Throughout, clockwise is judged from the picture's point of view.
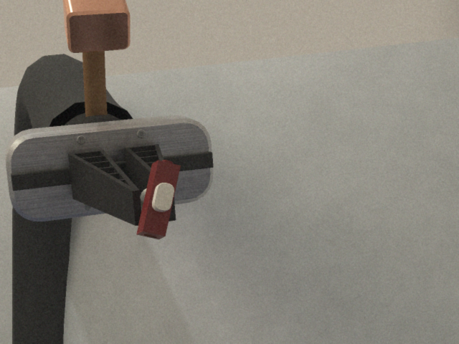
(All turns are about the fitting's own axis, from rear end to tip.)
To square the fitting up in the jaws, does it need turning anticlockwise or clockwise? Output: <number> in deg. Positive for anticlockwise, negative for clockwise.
20
